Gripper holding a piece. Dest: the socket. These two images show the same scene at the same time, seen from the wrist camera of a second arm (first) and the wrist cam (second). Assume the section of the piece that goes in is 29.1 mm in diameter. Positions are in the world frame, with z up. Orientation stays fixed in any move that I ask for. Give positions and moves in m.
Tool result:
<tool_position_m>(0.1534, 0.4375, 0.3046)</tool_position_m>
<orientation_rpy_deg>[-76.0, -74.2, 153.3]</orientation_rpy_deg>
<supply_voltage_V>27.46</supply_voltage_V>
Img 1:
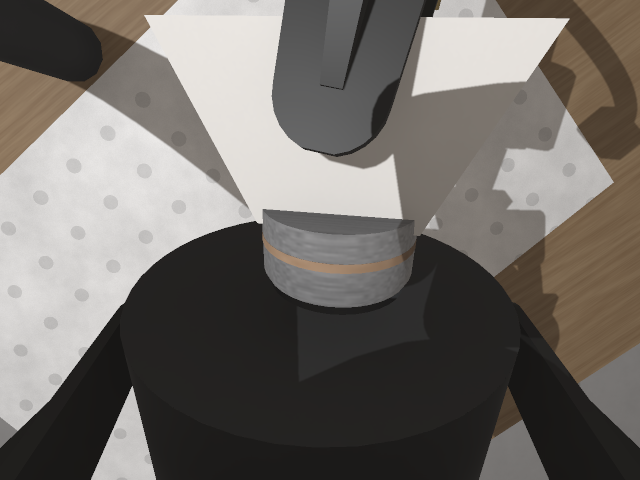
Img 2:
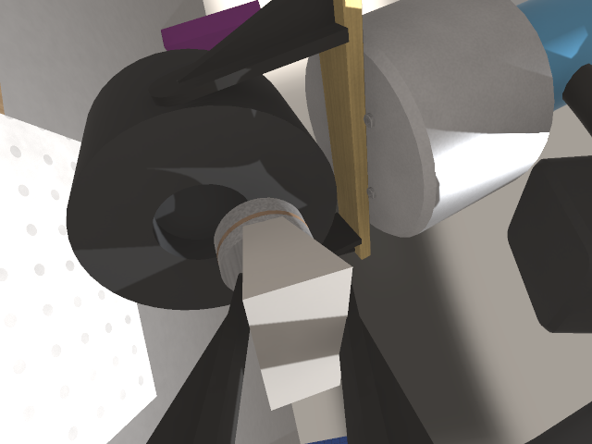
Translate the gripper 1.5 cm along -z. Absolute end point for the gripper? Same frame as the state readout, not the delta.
(0.1534, 0.4375, 0.2896)
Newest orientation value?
[-76.0, -74.2, 153.3]
